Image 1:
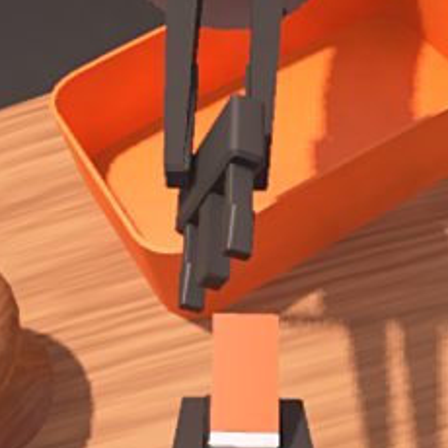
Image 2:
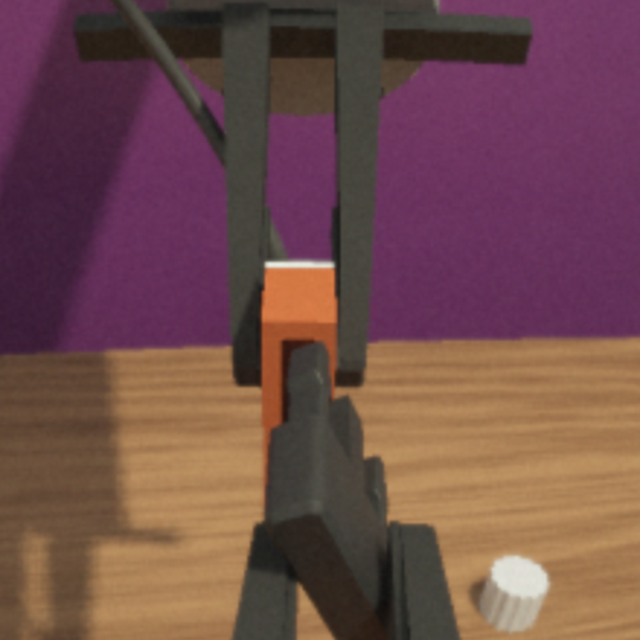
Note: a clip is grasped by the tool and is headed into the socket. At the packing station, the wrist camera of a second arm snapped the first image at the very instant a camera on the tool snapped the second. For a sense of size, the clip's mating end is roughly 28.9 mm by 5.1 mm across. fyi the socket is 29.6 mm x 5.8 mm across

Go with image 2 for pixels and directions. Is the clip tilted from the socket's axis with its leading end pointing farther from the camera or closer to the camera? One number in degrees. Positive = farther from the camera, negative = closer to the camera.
-7
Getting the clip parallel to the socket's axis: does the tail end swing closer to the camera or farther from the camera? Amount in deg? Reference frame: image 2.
Closer, 7°
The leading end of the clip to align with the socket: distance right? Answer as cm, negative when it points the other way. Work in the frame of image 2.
-0.65
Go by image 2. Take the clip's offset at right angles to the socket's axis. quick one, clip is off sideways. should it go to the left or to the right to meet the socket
to the left
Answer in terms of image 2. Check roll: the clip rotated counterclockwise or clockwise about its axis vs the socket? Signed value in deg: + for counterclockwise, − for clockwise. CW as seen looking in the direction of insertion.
23
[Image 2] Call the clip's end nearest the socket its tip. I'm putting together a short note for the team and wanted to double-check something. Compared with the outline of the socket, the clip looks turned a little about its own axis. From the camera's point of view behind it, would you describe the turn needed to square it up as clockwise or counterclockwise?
Clockwise
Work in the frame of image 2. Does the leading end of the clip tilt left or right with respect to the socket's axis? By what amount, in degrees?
Right, 1°
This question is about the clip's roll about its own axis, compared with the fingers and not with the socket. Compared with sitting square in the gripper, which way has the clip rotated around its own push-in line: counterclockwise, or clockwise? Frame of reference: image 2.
It has rotated counterclockwise, by 23 degrees.
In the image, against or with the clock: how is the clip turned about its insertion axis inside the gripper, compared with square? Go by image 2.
against the clock
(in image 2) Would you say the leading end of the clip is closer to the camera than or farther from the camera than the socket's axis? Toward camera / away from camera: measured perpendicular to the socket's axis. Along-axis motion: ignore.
Closer
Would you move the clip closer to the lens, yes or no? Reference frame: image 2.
No
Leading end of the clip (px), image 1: (212, 283)
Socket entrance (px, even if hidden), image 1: (242, 346)
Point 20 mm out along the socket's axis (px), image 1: (243, 257)
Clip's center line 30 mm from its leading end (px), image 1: (218, 167)
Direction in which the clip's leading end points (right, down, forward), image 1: [-0.04, 0.90, -0.43]
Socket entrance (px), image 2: (298, 419)
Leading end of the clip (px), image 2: (339, 411)
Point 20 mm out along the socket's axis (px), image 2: (296, 491)
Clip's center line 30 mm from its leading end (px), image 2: (341, 554)
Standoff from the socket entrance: 1.03 cm
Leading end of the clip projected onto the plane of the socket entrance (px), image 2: (338, 377)
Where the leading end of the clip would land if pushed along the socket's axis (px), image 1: (211, 332)
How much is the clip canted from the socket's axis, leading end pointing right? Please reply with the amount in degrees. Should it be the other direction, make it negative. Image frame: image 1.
-1
